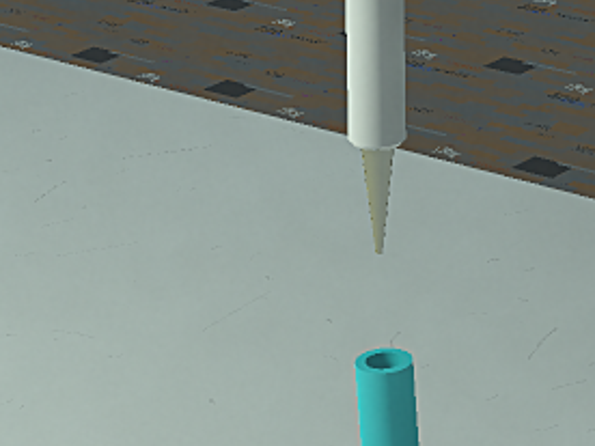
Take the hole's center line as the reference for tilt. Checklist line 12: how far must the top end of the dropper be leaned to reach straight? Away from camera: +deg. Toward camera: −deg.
-3°
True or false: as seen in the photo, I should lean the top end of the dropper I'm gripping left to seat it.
True
